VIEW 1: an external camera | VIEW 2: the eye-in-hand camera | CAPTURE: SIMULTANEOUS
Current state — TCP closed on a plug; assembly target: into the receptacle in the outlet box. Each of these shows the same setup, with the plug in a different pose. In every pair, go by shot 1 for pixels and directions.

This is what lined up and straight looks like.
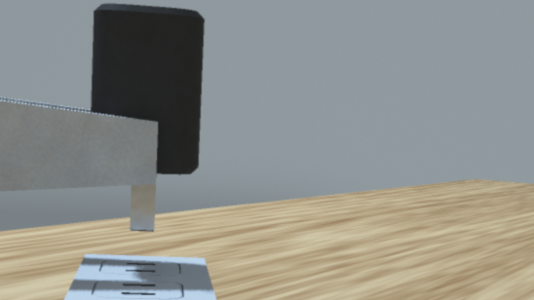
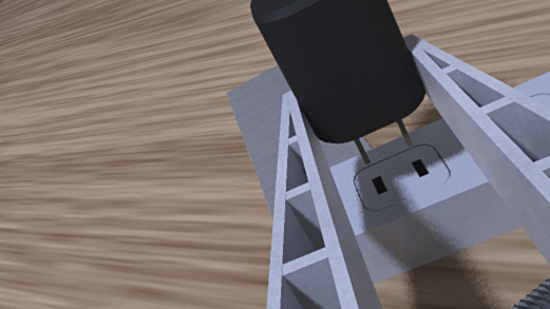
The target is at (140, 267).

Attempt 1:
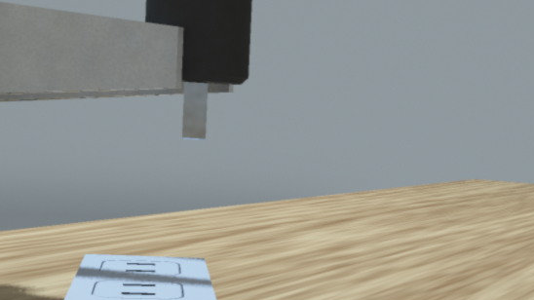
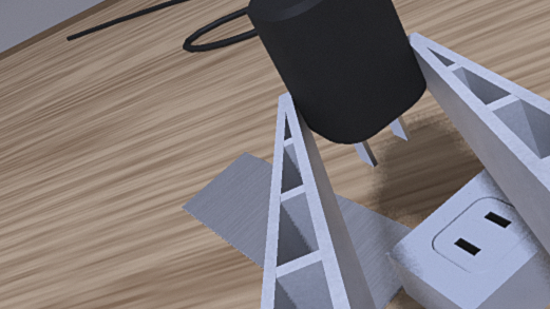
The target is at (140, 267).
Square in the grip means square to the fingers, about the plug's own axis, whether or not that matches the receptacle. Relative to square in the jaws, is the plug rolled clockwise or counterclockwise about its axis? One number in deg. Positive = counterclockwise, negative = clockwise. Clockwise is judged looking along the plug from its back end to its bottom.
23
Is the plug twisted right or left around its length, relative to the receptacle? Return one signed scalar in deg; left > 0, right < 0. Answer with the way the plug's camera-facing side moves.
2
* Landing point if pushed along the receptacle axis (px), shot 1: (188, 263)

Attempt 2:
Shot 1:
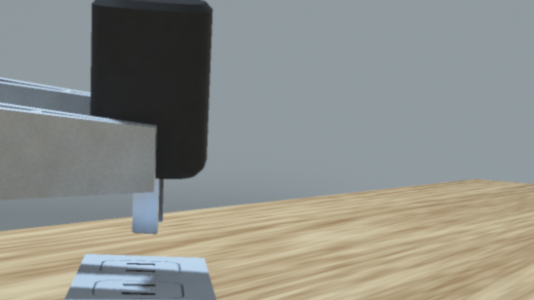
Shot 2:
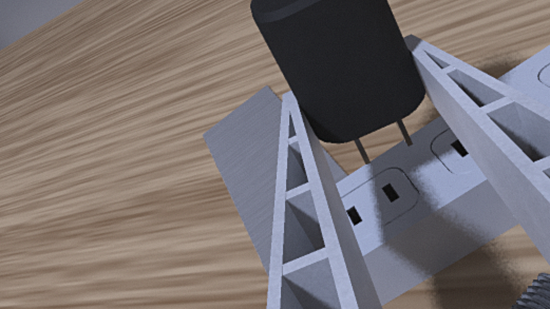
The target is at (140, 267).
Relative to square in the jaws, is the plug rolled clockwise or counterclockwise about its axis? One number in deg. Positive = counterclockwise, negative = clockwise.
0
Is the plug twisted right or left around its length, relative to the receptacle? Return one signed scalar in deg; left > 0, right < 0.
6
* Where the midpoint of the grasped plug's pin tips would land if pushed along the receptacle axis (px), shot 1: (146, 274)

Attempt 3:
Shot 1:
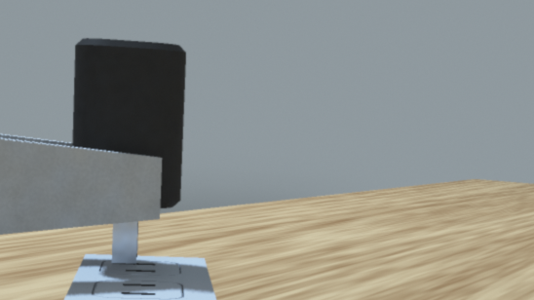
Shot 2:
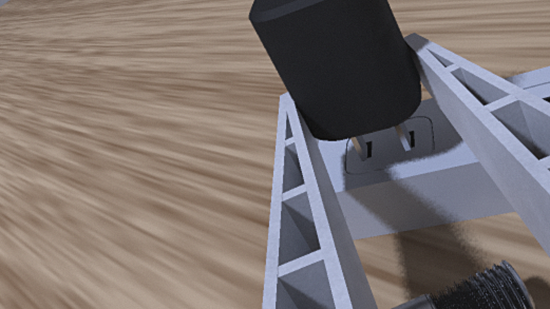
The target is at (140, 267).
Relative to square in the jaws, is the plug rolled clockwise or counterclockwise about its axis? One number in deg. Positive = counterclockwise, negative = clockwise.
-17
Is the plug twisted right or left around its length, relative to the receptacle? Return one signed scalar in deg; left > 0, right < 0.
0
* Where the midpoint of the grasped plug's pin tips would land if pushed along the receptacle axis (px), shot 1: (124, 266)

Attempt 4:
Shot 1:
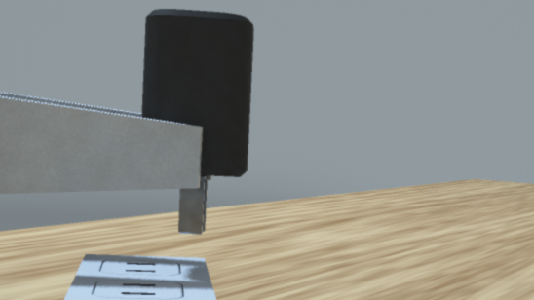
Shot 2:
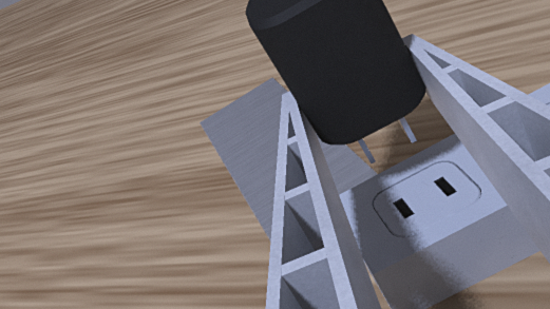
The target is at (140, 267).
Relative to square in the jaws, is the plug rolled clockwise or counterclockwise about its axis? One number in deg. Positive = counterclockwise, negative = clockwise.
2
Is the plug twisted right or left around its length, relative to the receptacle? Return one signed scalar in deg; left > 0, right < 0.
6
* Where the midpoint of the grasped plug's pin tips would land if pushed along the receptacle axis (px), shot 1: (190, 268)
